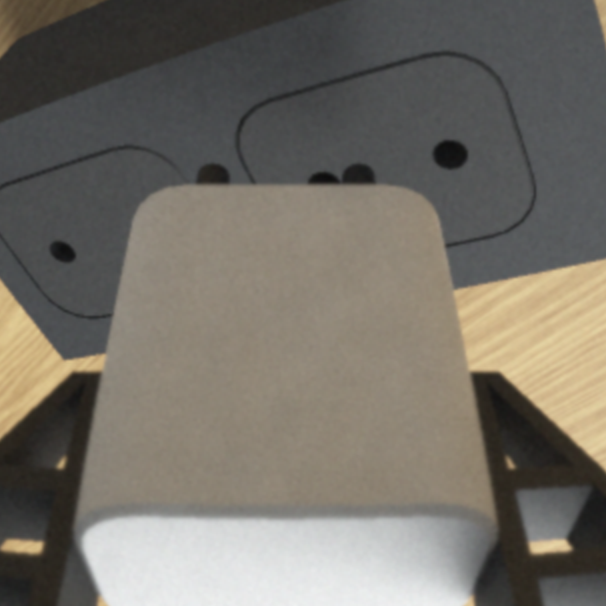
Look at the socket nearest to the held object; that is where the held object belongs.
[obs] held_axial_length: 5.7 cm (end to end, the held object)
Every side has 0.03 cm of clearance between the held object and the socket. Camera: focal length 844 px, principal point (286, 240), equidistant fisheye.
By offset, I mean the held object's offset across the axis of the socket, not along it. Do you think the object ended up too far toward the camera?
Yes
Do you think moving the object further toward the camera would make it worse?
Yes
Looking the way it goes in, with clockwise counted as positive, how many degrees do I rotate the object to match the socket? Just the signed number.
-24
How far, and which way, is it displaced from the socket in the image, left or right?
13.2 mm left
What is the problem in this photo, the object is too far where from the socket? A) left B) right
A
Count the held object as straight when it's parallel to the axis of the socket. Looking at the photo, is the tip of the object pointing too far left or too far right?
It's pointing too far left.
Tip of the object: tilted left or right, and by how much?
Left by 10°
